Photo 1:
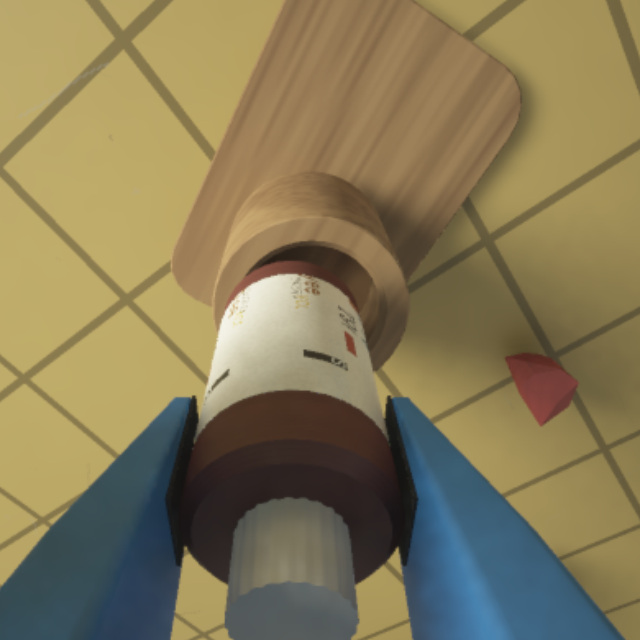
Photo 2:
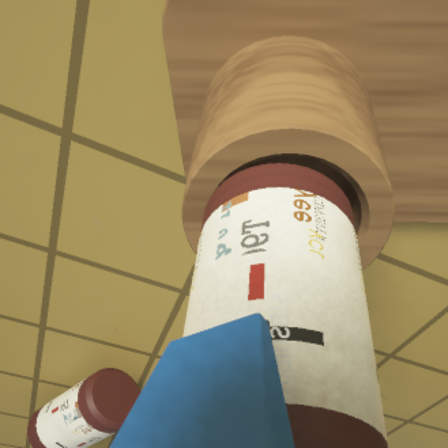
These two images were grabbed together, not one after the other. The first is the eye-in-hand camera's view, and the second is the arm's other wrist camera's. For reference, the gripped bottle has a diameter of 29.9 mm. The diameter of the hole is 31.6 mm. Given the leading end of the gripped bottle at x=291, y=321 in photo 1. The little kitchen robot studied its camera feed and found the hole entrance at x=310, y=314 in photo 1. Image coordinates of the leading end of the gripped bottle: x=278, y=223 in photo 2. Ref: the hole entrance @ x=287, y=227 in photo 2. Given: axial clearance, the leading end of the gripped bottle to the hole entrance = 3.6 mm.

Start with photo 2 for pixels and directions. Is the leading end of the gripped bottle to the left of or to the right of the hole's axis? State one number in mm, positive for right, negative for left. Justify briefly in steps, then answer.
Leading end at x=278, y=223, hole at x=287, y=227
Gap along the axis ≈ 3.6 mm
Pushed straight in, it lands at x=278, y=212
Its miss has a component of 9.0 px left
Scale that way ≈ 4.77 px/mm
Offset = 9.0 / 4.77 = 1.9 mm
Answer: -1.9
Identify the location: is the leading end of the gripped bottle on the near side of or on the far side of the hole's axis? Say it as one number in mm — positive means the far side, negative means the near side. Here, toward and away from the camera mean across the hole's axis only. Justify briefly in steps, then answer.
Photo 2: leading end at x=278, y=223, hole at x=287, y=227
Photo 1: leading end at x=291, y=321, hole at x=310, y=314
Let g be the gap along the axis, d the offset away from photo 2's camera, and s the offset to the right in photo 2
s ≈ -1.9 mm
In photo 2 it looks -0.7 mm out along the axis: 0.64 g + 0.77 d + 0.01 s = -0.7
In photo 1 it looks -4.3 mm across the axis (right is positive): 0.85 d + 0.52 s = -4.3
Solving: g = 3.6 mm, d = -3.9 mm
Answer: -3.9
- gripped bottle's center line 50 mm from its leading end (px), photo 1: x=291, y=478
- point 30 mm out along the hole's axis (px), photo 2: x=288, y=340
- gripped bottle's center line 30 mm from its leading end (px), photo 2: x=277, y=343
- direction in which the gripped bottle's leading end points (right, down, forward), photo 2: [0.02, -0.79, 0.62]
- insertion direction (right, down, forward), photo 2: [0.02, -0.79, 0.62]
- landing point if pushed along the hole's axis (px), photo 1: x=291, y=314
